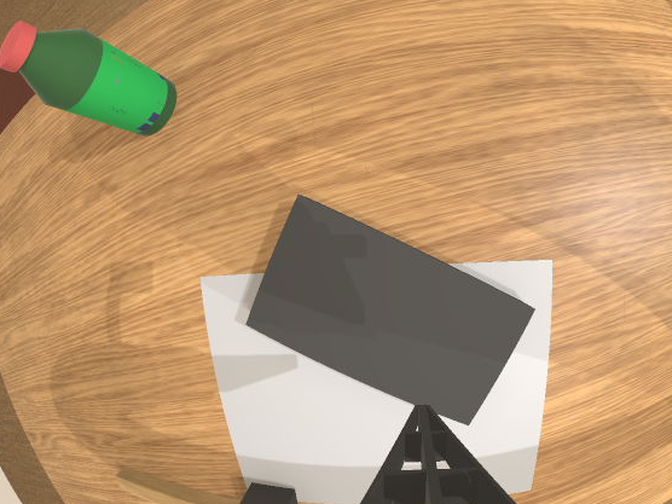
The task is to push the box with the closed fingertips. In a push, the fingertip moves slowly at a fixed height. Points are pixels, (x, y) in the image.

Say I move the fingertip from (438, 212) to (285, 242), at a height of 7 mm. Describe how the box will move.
It slides, and turns counterclockwise by about 20° (seen from above).
